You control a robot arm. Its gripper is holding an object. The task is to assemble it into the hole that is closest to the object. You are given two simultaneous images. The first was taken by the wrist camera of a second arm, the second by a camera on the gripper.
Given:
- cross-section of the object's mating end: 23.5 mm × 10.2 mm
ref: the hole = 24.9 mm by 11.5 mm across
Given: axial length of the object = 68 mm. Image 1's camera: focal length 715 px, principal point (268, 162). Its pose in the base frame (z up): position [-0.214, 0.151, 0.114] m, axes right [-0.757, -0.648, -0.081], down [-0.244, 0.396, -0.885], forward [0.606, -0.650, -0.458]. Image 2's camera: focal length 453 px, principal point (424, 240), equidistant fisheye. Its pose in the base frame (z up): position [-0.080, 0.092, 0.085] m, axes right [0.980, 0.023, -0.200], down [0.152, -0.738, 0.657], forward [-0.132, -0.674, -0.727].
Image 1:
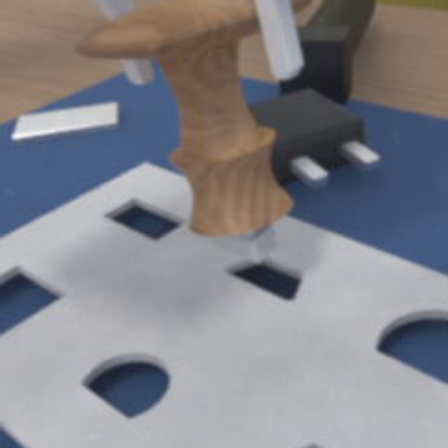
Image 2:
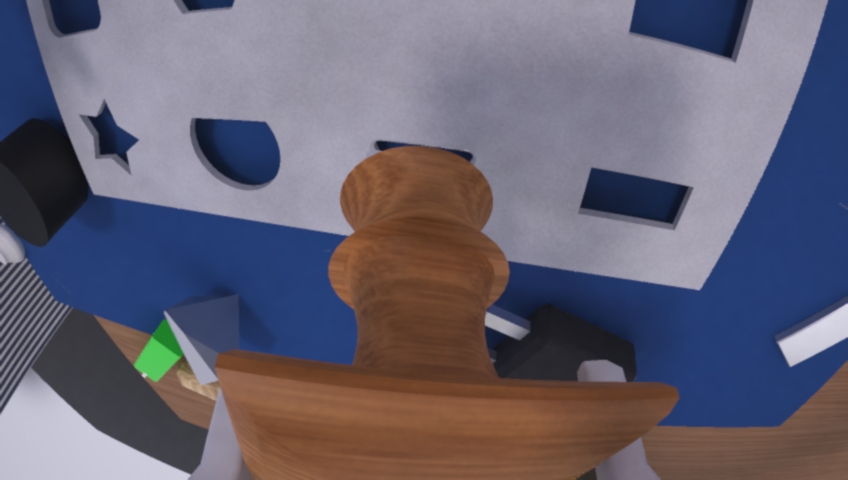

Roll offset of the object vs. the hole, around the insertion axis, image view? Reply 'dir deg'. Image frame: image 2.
cw 13
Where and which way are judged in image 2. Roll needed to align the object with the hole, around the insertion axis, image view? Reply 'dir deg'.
ccw 13
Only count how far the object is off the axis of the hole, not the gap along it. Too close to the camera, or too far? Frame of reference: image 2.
Too close.
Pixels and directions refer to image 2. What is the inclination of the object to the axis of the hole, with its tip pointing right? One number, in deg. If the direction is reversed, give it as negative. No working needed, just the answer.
-13
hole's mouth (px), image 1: (268, 274)
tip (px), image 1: (248, 246)
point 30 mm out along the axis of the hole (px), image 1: (259, 182)
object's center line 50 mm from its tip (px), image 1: (201, 70)
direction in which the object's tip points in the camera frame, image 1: [0.23, 0.93, 0.28]
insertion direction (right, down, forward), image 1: [0.08, 0.89, 0.46]
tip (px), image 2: (416, 175)
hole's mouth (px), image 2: (421, 166)
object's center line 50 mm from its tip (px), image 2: (423, 385)
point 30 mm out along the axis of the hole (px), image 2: (390, 248)
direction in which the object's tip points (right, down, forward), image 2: [-0.03, -0.70, 0.72]
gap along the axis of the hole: 12.1 mm
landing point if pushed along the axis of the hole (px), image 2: (426, 148)
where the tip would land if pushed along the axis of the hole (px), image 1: (252, 282)
